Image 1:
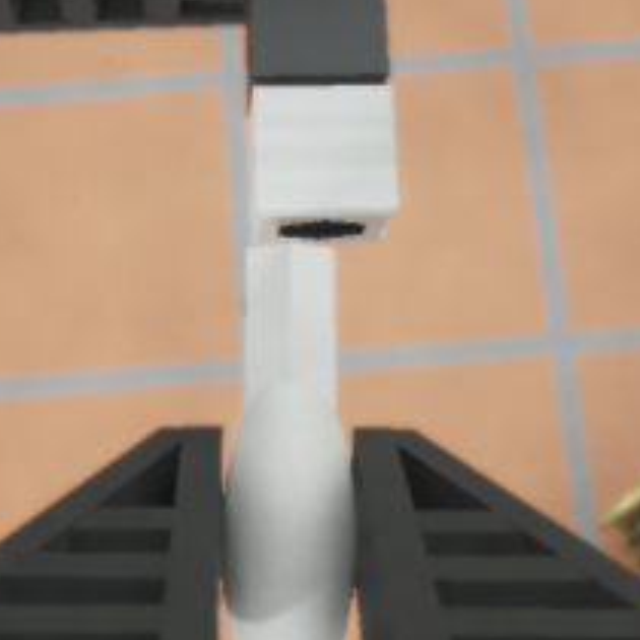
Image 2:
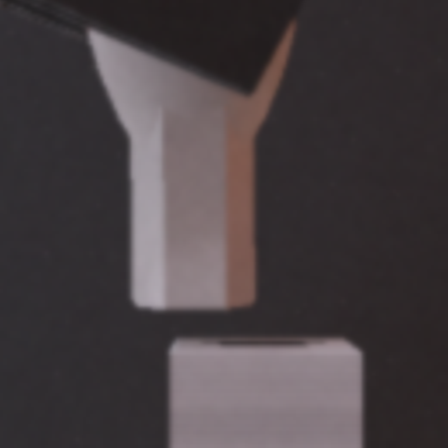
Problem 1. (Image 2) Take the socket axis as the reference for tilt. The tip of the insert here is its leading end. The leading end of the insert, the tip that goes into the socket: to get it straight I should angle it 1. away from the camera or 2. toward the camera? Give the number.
2
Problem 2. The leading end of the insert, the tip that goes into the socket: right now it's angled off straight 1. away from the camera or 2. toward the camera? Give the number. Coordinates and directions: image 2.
1
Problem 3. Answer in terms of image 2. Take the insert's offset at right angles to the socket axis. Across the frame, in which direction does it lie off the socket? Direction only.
left
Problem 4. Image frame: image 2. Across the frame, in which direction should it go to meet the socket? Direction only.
right
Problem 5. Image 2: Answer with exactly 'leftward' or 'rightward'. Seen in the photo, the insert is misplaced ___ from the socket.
leftward
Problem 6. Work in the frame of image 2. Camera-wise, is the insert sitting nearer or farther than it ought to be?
nearer
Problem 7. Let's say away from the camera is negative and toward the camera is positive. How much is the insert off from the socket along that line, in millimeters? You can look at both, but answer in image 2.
+2.9 mm
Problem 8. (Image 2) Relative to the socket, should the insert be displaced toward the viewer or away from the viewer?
Away from the viewer
